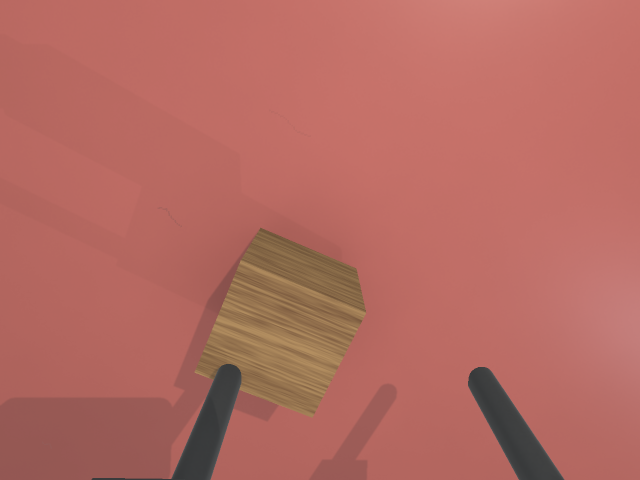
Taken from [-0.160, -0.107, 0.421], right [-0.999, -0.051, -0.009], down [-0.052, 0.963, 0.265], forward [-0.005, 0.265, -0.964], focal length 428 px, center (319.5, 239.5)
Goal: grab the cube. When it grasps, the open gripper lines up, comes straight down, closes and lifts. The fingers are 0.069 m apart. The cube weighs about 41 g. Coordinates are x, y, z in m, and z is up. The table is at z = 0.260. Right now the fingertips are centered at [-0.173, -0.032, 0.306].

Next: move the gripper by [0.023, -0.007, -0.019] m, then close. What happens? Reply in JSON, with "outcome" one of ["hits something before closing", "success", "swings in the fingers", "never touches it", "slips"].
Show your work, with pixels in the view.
Open fingertips: [184, 321] and [384, 323]
Their height above the table: 0.026 m
Way in: clear.
The fingers overlap it by 0.015 m from their tips.
Width at the pads: 0.045 m
Once gripped, the pads press on it about 20° from head-on.
Weight: about 41 g
Center of mass: [284, 314], 0.001 m horizontally from the middle of where it's gripped
The pads can hold that.
Answer: {"outcome": "success"}

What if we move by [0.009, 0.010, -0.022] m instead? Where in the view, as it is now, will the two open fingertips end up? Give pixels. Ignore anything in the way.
[229, 364] and [419, 366]

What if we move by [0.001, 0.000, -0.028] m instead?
[253, 332] and [440, 334]

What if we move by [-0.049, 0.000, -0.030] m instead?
[386, 336] and [571, 338]
